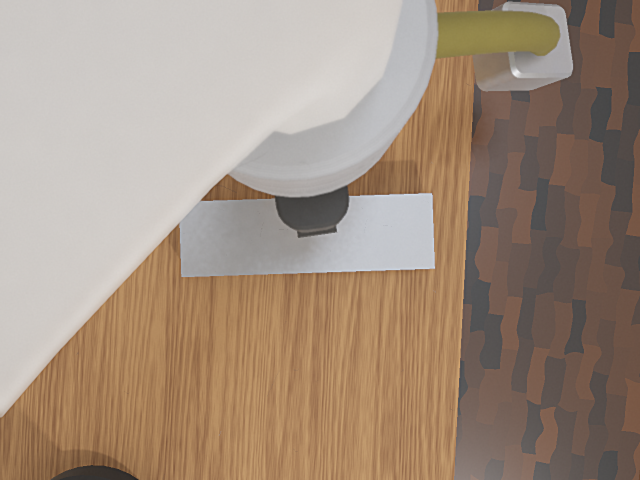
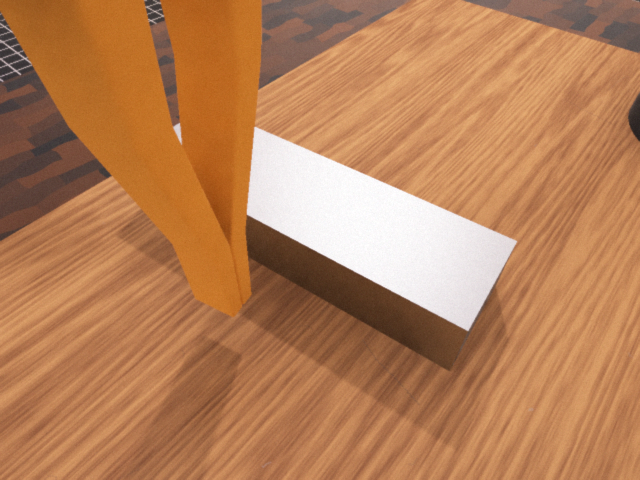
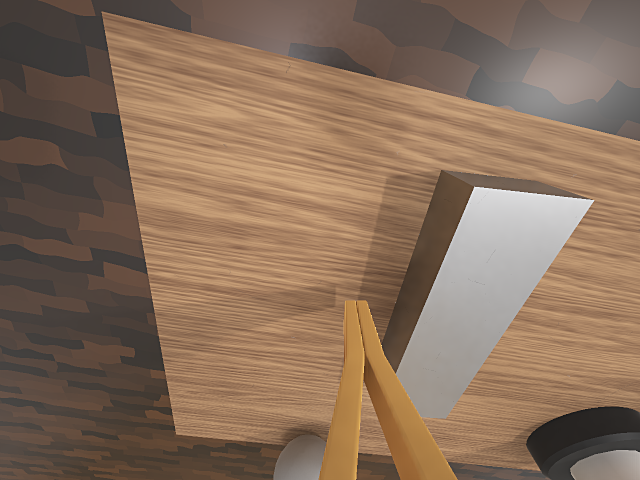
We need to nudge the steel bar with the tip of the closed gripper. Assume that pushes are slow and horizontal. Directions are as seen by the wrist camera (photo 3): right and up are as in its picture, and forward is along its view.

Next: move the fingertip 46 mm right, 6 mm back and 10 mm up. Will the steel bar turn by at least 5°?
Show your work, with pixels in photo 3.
The push goes from (354, 312) to (453, 295).
In photo 3, it goes mostly right.
The center of mass is at (443, 317). Projected to the push's height, it's at (446, 321).
The push's line passes above the center of mass.
Pushing right, above the center of mass, turns it clockwise.
Answer: Yes

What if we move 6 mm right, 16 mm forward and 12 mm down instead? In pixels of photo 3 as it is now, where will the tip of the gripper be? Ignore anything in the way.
(360, 325)
